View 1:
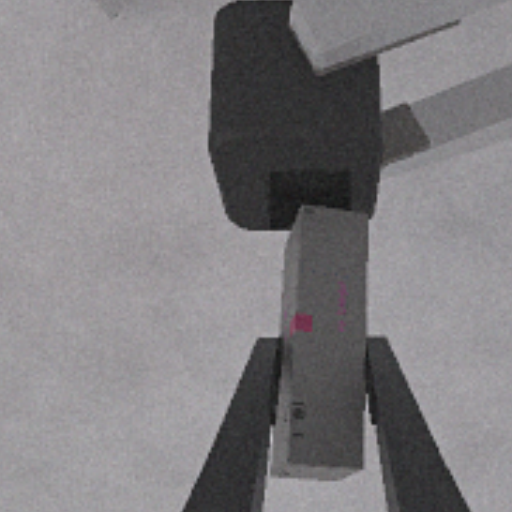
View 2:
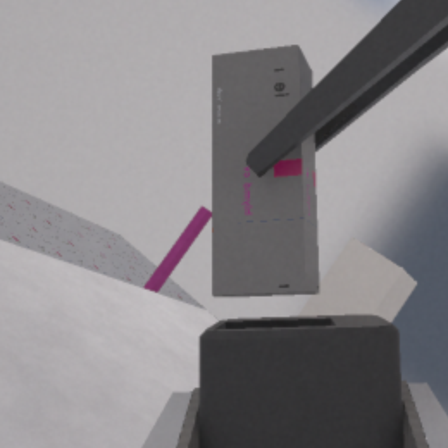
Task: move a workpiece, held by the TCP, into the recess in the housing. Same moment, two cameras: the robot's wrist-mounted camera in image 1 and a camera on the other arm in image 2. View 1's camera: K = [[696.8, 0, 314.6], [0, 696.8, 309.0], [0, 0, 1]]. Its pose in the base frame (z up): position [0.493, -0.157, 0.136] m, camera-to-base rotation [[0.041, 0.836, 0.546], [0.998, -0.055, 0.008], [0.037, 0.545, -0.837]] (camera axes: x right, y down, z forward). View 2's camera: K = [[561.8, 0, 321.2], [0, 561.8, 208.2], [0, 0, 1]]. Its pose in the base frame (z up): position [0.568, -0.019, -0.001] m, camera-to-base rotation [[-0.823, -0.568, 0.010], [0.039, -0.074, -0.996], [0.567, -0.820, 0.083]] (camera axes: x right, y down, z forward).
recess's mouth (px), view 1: [309, 200]
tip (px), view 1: [324, 229]
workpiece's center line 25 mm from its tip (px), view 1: [320, 327]
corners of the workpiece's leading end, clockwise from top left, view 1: [302, 203], [368, 212], [344, 251], [285, 243]
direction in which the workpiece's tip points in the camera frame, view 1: [0.04, -0.94, 0.35]
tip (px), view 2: [268, 295]
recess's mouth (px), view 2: [277, 323]
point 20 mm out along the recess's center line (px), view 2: [275, 239]
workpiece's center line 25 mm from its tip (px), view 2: [266, 190]
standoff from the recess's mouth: 0.68 cm
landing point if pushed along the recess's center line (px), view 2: [268, 325]
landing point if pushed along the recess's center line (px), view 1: [324, 204]
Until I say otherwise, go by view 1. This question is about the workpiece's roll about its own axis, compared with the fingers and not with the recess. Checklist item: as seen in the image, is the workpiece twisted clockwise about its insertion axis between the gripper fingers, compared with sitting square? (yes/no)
Yes
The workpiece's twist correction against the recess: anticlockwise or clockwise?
The twist correction is anticlockwise.
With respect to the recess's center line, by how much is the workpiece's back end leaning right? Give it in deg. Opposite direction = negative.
-3
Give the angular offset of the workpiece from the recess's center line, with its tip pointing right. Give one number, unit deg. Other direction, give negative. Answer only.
3
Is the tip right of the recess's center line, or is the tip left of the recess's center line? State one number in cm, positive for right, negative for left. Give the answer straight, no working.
0.34
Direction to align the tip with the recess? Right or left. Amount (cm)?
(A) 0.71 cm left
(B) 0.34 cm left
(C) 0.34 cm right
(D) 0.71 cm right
B
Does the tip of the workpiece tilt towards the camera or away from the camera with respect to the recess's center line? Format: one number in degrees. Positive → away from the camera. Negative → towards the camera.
0
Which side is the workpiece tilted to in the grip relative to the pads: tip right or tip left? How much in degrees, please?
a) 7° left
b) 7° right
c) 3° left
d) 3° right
d
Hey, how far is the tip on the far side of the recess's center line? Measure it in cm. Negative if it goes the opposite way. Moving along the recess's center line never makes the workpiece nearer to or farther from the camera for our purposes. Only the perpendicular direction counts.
0.18
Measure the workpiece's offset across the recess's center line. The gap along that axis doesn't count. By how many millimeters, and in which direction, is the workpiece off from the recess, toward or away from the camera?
1.8 mm away from the camera
